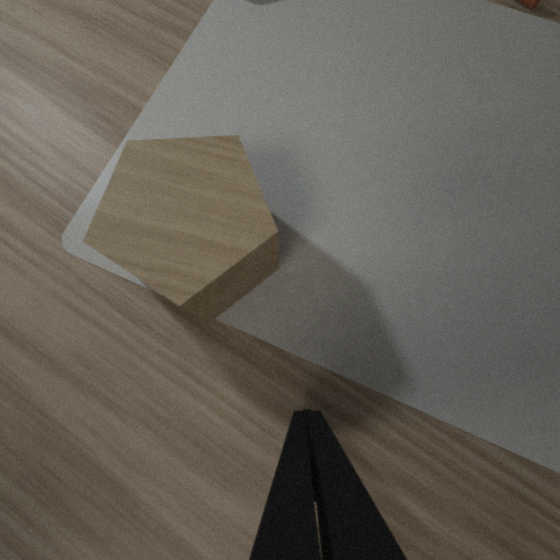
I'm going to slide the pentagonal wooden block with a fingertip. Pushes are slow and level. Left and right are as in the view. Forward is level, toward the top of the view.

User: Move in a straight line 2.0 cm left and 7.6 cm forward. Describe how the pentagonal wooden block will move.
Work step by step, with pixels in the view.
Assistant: The push goes from (306, 424) to (257, 240).
In the view, it goes mostly up.
The center of mass is at (196, 232). Projected to the push's height, it's at (205, 246).
The push's line passes right of the center of mass.
Pushing up, right of the center of mass, turns it counterclockwise.
Answer: It slides, and turns counterclockwise by about 30° (seen from above).

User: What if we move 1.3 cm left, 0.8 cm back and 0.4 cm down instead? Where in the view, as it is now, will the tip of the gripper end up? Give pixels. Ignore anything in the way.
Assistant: (273, 445)

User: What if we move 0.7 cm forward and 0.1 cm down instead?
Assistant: (305, 404)
